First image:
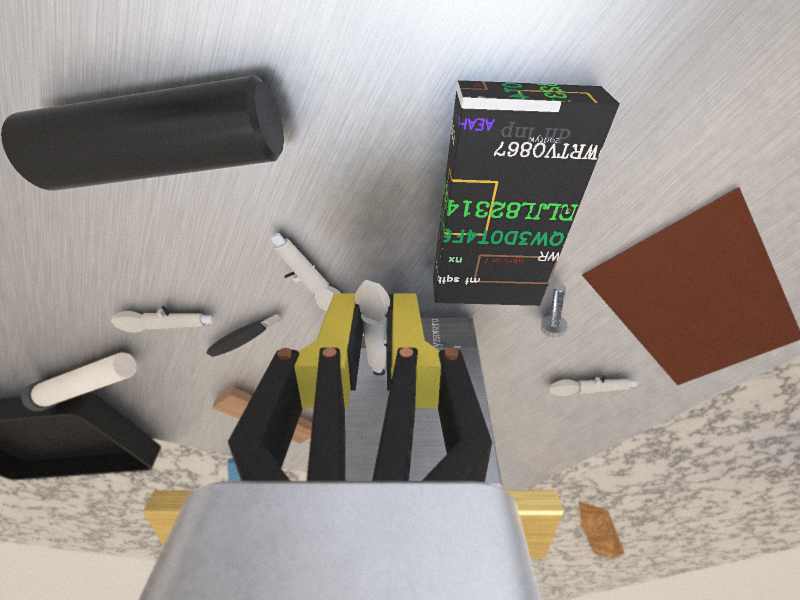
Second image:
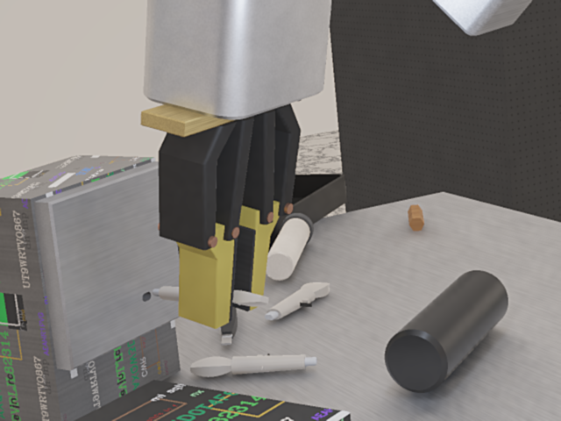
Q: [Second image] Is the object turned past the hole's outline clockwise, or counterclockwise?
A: clockwise

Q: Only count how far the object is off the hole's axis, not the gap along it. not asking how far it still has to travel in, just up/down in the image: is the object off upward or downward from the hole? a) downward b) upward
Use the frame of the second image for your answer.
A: b

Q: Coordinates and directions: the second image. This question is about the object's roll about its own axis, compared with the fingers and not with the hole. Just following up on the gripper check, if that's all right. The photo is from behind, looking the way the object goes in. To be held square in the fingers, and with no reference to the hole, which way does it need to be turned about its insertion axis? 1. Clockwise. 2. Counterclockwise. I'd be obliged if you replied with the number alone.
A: 2

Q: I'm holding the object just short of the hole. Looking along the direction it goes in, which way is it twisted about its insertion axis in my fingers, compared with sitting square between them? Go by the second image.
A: Clockwise
